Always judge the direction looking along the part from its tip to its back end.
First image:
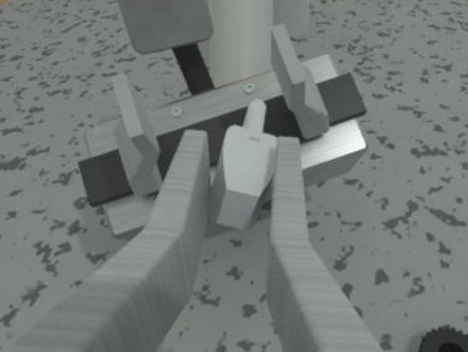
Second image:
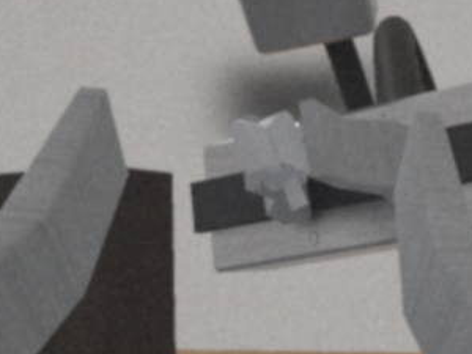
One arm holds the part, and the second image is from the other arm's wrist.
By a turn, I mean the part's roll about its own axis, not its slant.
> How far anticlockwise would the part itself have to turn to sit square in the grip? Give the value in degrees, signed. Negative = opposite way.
-13
